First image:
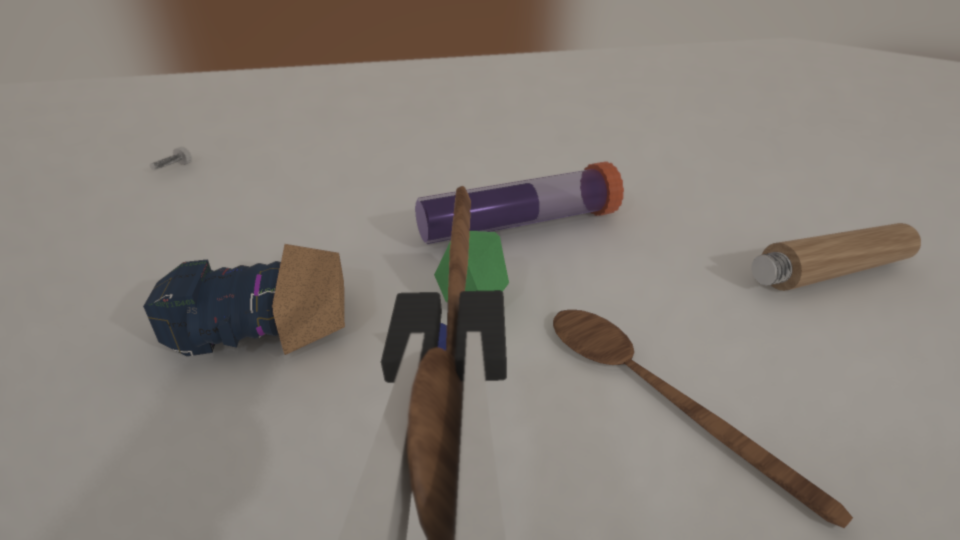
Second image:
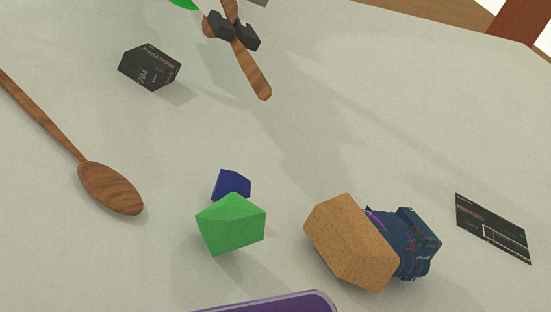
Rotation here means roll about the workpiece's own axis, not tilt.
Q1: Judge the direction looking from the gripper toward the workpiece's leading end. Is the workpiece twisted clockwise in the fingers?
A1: no
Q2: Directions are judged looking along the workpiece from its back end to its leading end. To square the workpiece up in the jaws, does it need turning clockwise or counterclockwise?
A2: clockwise
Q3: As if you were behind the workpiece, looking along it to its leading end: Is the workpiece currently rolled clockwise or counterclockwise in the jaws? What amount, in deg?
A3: counterclockwise, 20°
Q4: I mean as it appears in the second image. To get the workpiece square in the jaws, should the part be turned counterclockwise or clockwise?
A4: counterclockwise
